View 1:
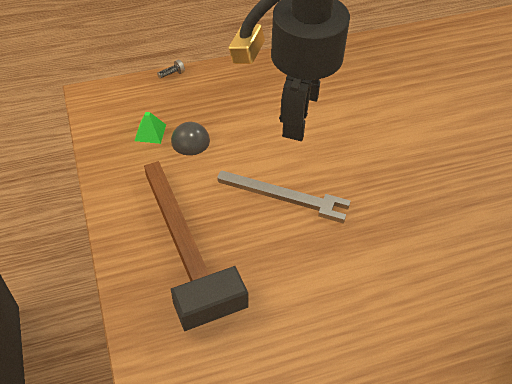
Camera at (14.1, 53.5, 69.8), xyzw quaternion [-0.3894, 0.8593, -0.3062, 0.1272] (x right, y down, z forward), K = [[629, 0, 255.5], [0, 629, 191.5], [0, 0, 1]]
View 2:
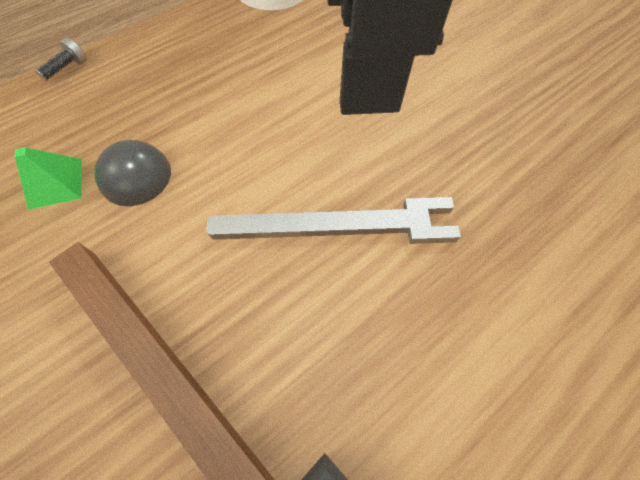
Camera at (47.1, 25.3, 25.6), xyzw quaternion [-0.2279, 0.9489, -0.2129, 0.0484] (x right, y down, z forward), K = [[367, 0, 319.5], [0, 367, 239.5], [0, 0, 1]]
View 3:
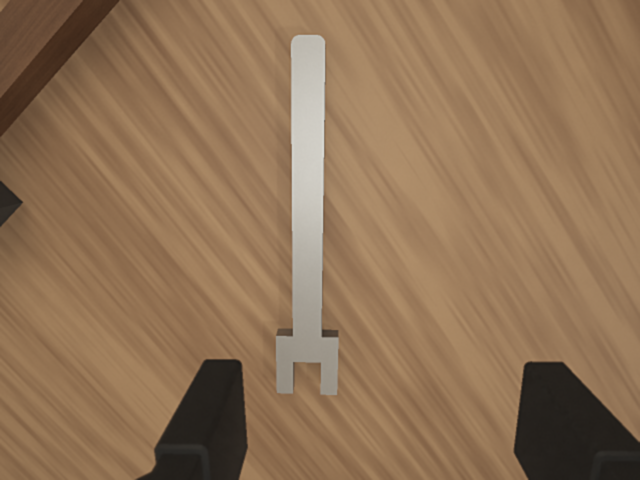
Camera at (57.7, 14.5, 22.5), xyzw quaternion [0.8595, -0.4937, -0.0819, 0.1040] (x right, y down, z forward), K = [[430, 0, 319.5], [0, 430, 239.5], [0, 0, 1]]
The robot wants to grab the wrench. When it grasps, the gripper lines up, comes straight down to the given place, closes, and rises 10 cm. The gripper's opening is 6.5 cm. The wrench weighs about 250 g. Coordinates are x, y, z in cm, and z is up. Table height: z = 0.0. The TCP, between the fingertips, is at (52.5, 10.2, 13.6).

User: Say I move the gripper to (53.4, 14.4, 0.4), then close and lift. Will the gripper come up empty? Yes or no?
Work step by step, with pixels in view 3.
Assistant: Open fingertips: (235, 198) and (359, 197)
Their height above the table: 0.4 cm
Way in: clear.
The fingers overlap it by 0.5 cm from their tips.
Width at the pads: 1.5 cm
Once gripped, the pads press on it head-on.
Weight: about 250 g
Center of mass: (307, 248), 2.7 cm horizontally from the middle of where it's gripped
The pads can hold that.
Answer: No

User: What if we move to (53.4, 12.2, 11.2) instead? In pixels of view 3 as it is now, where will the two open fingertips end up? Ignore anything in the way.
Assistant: (216, 300) and (444, 300)

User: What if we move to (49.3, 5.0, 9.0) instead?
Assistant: (353, 455) and (529, 458)

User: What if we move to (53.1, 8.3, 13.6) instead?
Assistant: (328, 423) and (601, 427)

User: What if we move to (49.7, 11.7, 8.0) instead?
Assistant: (206, 350) and (378, 351)
